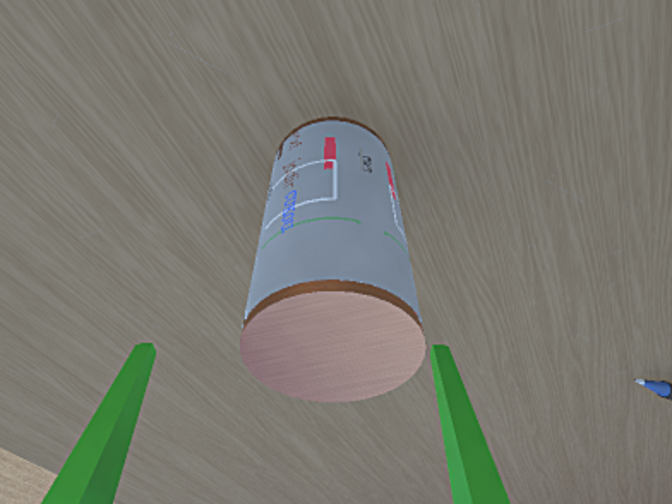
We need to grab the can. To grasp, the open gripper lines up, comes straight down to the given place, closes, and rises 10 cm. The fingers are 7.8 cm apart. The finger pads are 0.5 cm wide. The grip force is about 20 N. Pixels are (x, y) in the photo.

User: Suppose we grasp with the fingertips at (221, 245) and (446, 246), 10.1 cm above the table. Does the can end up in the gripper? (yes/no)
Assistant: no
